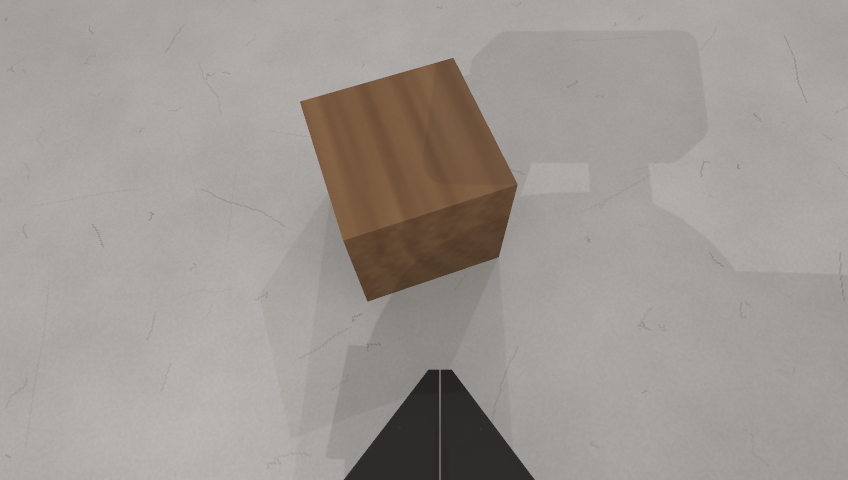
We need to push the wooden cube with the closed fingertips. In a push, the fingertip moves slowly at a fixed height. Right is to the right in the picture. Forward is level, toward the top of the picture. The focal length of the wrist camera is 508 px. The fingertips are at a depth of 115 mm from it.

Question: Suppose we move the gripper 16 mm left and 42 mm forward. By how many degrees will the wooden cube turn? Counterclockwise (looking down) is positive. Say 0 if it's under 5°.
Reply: -29

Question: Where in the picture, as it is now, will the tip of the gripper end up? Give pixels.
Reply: [378, 233]

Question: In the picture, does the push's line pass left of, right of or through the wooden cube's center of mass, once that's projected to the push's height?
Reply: Left of it

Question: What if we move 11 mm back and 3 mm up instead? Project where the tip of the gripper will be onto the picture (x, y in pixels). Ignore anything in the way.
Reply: [440, 451]
